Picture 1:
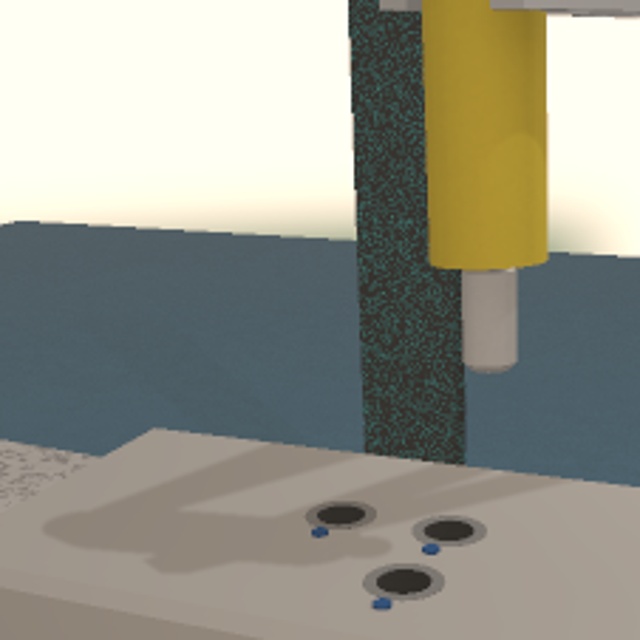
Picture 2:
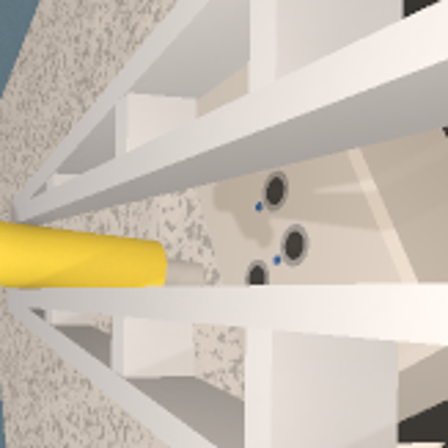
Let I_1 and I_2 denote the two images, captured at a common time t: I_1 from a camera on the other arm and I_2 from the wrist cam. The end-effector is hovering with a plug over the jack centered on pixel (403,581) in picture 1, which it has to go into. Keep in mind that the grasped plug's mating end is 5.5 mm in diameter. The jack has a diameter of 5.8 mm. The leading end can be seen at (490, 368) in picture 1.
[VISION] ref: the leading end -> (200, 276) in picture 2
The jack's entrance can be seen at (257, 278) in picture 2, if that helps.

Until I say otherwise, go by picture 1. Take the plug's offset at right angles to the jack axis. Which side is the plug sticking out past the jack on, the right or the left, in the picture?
right

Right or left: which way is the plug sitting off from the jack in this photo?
right

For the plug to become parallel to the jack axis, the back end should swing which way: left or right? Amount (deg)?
right, 1.0°

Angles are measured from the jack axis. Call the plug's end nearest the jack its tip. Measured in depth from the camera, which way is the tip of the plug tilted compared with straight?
Toward the camera

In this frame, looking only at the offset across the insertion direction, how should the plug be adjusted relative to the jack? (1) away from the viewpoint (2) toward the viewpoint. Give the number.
2

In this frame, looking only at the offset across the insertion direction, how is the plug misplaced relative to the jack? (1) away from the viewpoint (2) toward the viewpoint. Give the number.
1
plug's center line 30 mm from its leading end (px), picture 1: (485, 60)
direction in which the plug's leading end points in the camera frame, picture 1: [0.05, 0.95, 0.29]
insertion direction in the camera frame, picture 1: [0.03, 0.94, 0.35]
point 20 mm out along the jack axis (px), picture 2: (175, 274)
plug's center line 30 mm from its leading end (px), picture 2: (59, 260)
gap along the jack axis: 20.8 mm
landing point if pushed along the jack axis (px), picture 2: (291, 281)
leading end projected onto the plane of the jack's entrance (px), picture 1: (489, 552)

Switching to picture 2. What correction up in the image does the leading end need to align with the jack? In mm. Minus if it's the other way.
0.1
